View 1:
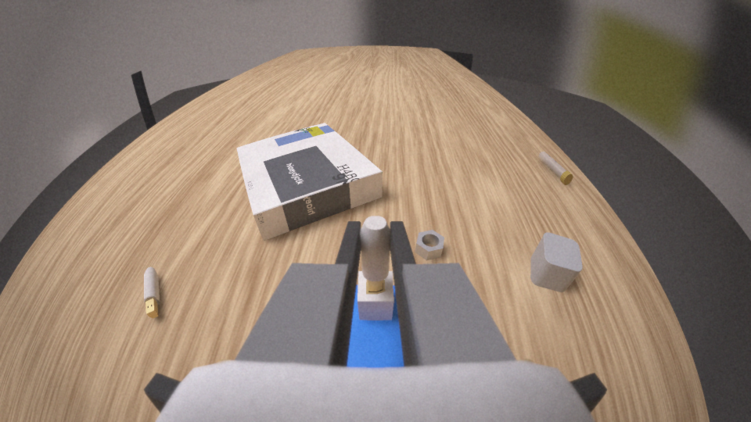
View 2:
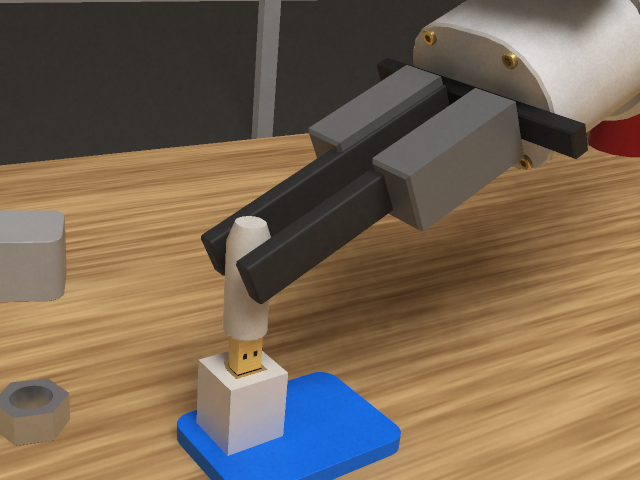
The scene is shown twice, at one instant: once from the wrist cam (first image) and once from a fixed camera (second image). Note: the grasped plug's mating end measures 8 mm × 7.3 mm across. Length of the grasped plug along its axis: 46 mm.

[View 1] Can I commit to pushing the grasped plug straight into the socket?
Yes. It's lined up and straight, so guide it straight in.
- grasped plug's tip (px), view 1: [375, 285]
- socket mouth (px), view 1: [375, 285]
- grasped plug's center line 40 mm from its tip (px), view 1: [375, 232]
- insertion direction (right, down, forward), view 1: [0.00, 0.76, 0.65]
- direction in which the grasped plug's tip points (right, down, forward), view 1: [0.00, 0.76, 0.65]
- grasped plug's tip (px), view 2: [242, 366]
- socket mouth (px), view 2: [243, 366]
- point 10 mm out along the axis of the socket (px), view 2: [244, 336]
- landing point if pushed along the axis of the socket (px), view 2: [242, 366]
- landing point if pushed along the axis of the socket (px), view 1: [375, 285]
